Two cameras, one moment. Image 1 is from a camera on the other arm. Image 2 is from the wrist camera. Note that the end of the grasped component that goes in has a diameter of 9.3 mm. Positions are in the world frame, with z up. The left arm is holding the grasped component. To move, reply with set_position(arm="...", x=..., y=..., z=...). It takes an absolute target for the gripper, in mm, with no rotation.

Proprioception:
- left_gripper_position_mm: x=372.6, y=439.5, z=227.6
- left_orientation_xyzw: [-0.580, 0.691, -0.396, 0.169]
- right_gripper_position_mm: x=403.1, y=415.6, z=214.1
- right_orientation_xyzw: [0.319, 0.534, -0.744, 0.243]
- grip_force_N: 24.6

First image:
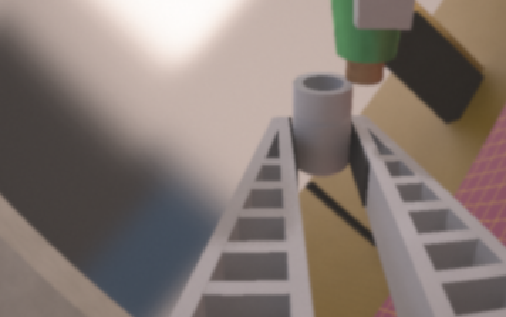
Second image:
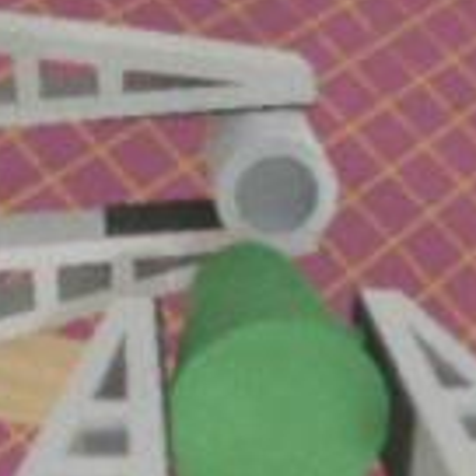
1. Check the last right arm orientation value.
[0.319, 0.534, -0.744, 0.243]
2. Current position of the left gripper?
x=372.6, y=439.5, z=227.6
